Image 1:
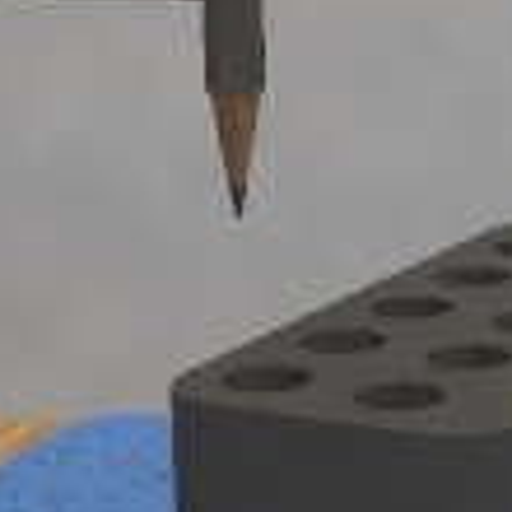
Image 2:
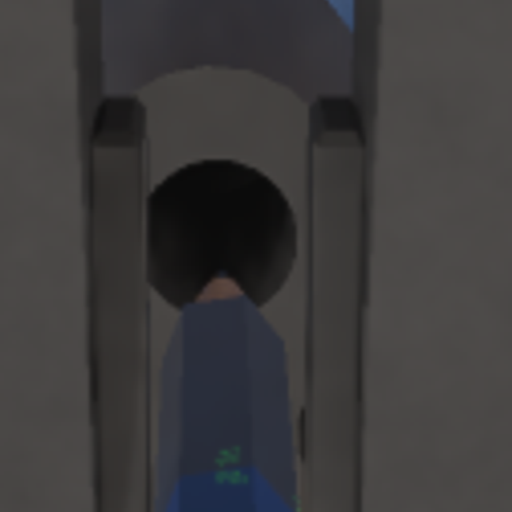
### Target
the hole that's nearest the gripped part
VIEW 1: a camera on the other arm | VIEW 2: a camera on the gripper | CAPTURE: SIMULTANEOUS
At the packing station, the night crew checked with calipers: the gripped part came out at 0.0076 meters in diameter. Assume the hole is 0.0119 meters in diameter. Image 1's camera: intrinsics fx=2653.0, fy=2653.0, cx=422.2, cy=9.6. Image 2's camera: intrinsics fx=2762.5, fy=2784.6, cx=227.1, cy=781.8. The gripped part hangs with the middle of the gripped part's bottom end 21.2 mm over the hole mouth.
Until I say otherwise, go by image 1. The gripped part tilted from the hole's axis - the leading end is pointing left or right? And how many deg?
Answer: 0°

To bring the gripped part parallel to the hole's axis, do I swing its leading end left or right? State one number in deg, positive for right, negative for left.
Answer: 0

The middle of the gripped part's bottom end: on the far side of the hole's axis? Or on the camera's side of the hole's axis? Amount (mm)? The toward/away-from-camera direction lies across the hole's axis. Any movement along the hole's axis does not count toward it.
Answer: 1 mm to the camera's side

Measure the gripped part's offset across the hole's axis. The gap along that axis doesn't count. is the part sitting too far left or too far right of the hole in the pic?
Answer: too far left

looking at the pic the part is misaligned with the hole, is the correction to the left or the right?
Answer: to the right
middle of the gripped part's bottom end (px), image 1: (238, 218)
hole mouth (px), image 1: (267, 378)
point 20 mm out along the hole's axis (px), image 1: (262, 225)
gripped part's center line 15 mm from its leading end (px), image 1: (235, 101)
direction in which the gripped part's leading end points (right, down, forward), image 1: [0.02, 0.99, 0.14]
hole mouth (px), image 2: (216, 240)
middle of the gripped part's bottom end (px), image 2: (221, 277)
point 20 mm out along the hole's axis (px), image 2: (215, 316)
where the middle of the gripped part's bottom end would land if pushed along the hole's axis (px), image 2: (222, 199)
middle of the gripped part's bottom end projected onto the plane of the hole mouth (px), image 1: (244, 381)
